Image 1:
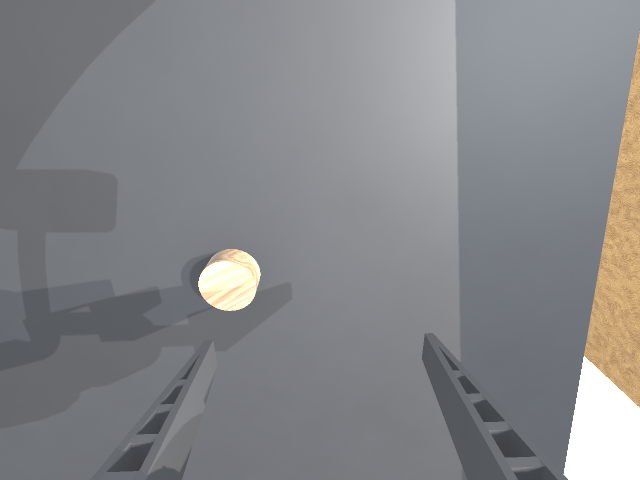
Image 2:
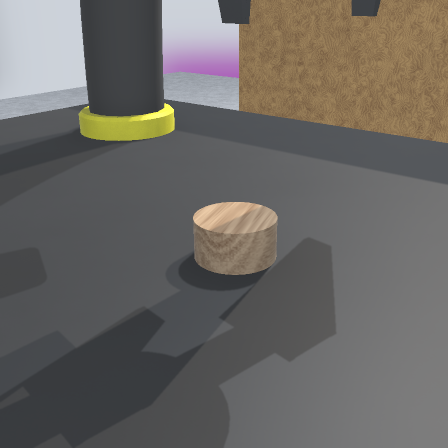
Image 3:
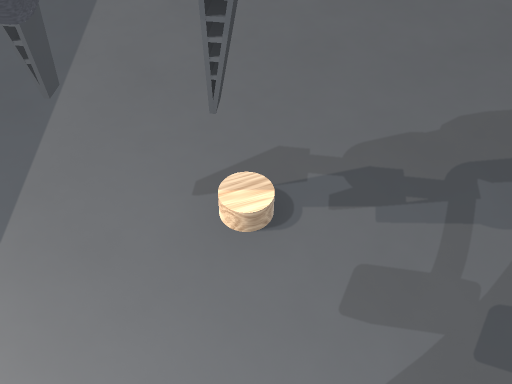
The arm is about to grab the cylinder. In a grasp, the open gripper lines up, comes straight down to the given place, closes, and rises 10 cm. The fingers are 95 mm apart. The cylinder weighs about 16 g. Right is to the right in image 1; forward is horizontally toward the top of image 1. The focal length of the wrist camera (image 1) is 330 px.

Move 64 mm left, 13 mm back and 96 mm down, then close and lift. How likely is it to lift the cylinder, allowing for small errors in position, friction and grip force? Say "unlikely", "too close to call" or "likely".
likely

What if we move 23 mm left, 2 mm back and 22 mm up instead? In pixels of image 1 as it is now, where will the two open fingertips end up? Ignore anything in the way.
[141, 396] and [381, 387]

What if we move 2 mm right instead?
[218, 352] and [426, 346]

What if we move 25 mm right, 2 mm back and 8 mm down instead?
[272, 342] and [468, 336]

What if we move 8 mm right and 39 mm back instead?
[241, 414] and [430, 407]

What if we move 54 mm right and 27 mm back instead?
[332, 395] and [524, 389]

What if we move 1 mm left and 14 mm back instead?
[217, 375] and [418, 368]
